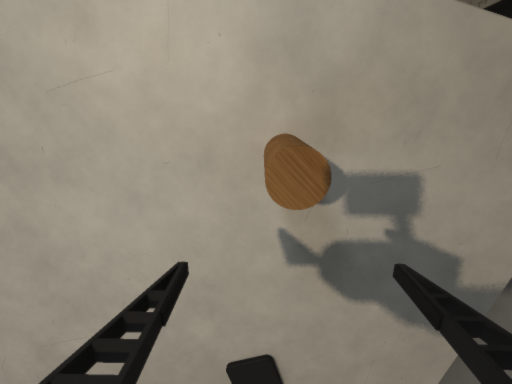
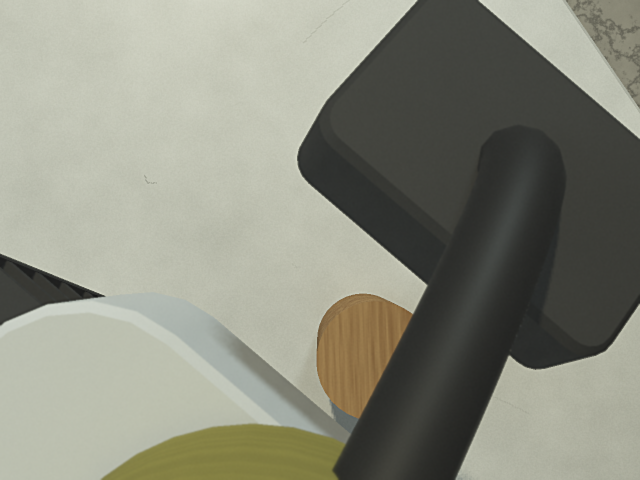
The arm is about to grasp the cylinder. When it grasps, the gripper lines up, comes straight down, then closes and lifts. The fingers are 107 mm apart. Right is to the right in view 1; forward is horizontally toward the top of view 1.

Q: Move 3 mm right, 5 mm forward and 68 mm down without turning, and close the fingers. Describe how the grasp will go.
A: The fingers miss it, and close on air.
